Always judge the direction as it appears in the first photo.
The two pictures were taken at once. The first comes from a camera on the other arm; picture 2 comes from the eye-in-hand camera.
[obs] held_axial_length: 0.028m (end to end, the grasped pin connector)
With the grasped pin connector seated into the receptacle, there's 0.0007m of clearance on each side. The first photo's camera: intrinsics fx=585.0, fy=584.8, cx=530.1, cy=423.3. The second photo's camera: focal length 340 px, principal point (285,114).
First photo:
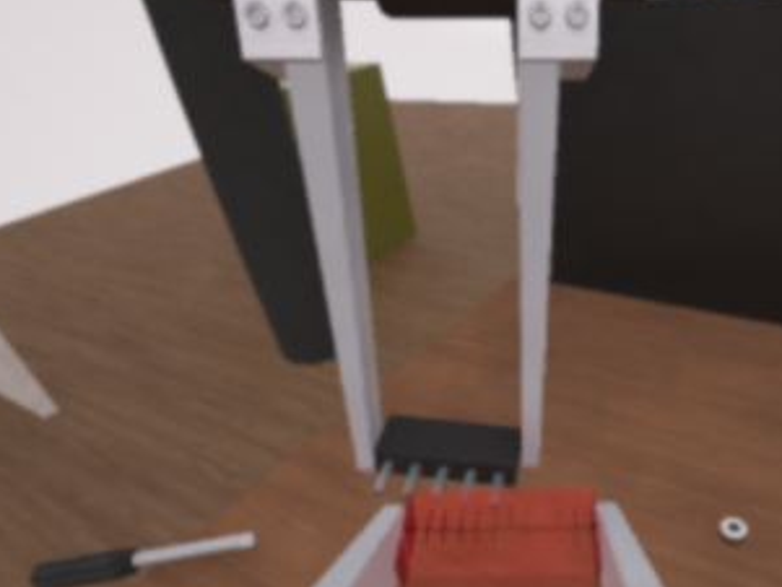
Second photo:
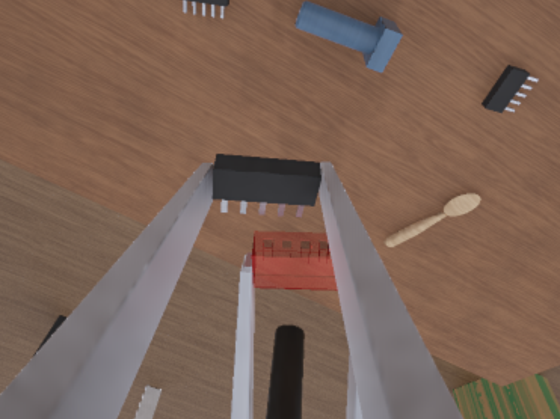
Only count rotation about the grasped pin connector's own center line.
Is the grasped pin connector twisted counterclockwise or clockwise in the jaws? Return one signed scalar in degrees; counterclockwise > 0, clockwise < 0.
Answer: -2
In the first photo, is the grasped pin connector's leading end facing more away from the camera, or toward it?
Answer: Toward
